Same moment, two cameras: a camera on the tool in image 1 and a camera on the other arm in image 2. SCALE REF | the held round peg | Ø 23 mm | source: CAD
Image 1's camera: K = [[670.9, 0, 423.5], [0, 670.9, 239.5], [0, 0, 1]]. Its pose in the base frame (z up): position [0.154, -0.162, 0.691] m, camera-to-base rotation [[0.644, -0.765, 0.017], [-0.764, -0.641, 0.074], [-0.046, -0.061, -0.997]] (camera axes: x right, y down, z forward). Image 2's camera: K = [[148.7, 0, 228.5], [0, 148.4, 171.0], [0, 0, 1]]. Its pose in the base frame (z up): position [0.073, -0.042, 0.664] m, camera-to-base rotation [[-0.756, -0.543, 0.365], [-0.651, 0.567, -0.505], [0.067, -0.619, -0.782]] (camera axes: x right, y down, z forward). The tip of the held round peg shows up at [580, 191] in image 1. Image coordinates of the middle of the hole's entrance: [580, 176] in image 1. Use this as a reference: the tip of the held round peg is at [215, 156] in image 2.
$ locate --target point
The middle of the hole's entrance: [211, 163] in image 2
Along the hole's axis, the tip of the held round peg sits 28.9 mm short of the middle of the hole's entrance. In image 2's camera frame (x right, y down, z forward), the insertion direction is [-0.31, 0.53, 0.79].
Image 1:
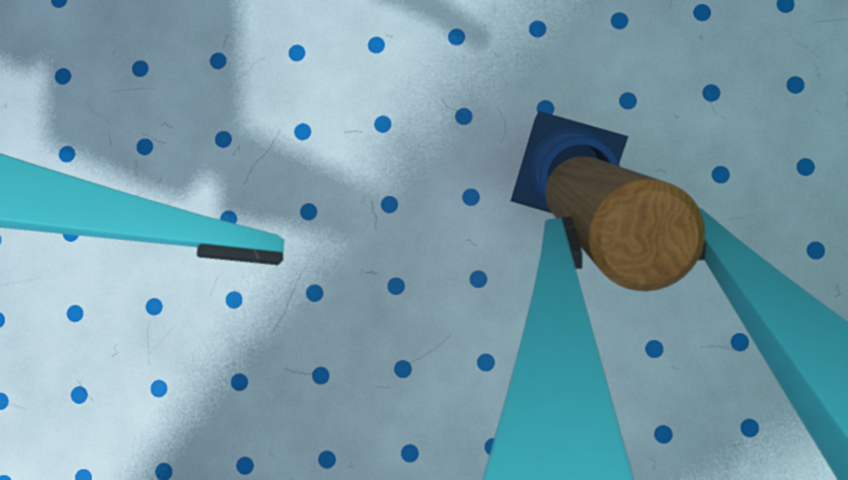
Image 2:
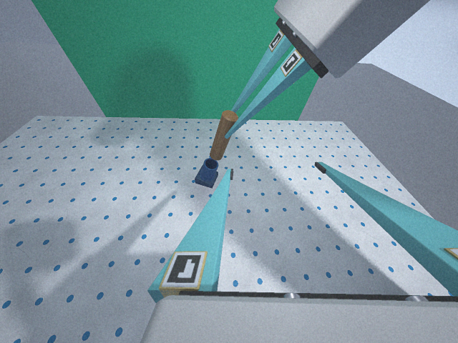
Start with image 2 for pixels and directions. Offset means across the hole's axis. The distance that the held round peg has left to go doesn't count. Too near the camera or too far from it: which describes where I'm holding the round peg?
Too near the camera.

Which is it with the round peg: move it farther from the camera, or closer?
Move it farther from the camera, 2.4 mm.

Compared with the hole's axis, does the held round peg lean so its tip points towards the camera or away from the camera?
towards

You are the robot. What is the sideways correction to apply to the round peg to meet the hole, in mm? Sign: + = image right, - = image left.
-2.5 mm

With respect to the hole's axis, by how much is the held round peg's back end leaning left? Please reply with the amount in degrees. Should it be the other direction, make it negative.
1
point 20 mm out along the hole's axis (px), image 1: [586, 182]
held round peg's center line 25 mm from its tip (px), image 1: [594, 200]
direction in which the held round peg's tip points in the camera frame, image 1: [0.07, -0.18, 0.98]
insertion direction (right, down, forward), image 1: [0.12, -0.19, 0.98]
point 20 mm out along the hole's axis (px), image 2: [213, 157]
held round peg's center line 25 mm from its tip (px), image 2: [219, 146]
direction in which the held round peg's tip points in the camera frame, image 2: [-0.30, 0.57, 0.76]
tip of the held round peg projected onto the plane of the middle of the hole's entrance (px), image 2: [212, 165]
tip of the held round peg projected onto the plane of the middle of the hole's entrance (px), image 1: [571, 182]
